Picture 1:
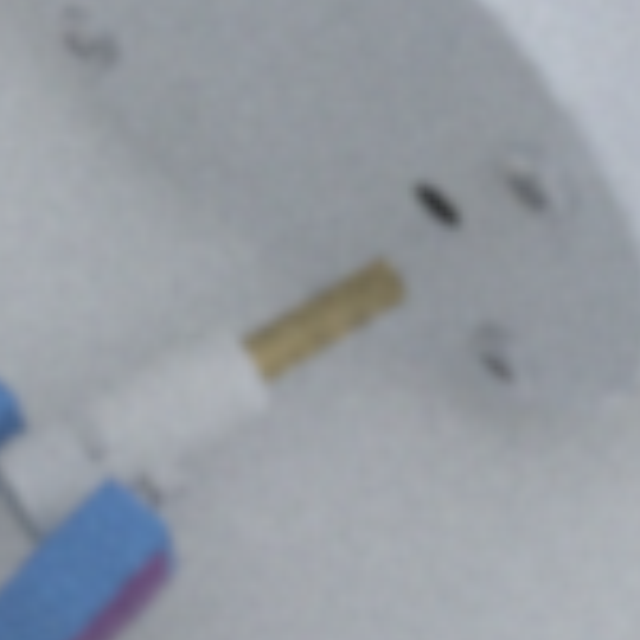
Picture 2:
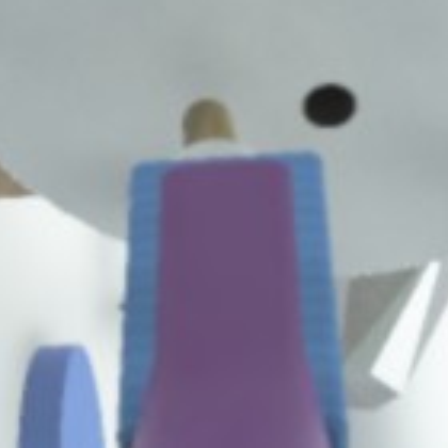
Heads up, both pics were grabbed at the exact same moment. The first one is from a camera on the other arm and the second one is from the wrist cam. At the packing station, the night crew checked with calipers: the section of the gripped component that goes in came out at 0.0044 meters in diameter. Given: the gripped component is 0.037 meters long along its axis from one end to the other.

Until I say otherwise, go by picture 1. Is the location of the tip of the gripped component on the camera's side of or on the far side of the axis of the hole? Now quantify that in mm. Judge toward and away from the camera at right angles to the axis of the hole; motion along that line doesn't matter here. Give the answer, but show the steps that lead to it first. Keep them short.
Picture 1: tip at [392, 278], hole at [437, 205]
Picture 2: tip at [207, 121], hole at [329, 106]
Let g be the gap along the axis, d the offset away from picture 1's camera, and s the offset to the right in picture 1
s ≈ 1.4 mm
In picture 1 it looks 7.1 mm out along the axis: 0.93 g + 0.38 d = 7.1
In picture 2 it looks -10.7 mm across the axis (right is positive): -0.94 d - 0.33 s = -10.7
Solving: g = 3.2 mm, d = 10.9 mm
Final answer: 10.9 mm to the far side
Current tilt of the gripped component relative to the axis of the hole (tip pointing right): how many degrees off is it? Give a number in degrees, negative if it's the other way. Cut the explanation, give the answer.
+15
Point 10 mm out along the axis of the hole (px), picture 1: [357, 291]
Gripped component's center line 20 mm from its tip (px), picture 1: [193, 397]
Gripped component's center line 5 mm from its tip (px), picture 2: [210, 143]
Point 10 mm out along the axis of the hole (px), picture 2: [336, 176]
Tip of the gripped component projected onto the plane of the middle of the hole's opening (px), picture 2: [207, 99]
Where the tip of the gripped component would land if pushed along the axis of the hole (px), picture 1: [416, 252]
